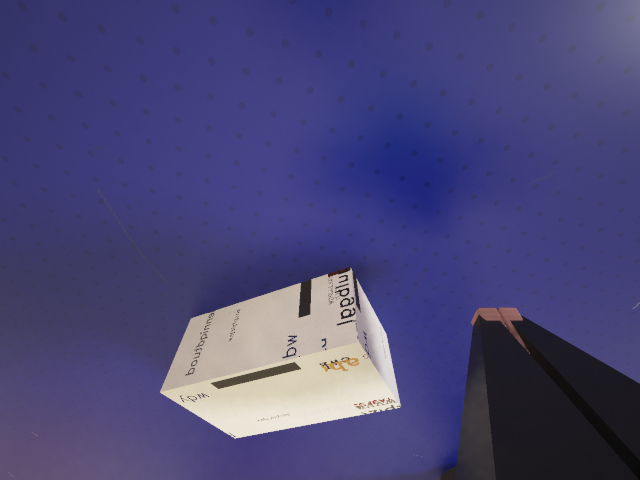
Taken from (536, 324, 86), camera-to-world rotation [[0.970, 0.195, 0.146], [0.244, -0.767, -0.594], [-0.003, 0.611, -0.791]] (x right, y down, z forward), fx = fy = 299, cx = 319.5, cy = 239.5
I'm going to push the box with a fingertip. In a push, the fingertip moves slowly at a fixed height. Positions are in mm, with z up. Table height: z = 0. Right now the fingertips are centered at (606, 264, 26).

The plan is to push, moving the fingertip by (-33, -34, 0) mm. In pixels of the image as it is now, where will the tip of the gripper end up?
(355, 358)

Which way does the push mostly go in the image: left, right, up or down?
left

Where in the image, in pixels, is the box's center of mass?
(287, 359)

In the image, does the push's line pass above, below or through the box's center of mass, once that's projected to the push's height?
Through it

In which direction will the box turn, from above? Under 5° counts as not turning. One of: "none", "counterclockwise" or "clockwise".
none

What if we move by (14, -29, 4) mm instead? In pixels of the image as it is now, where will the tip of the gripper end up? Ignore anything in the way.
(486, 378)

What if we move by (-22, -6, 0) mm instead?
(420, 314)

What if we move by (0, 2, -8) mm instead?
(484, 289)
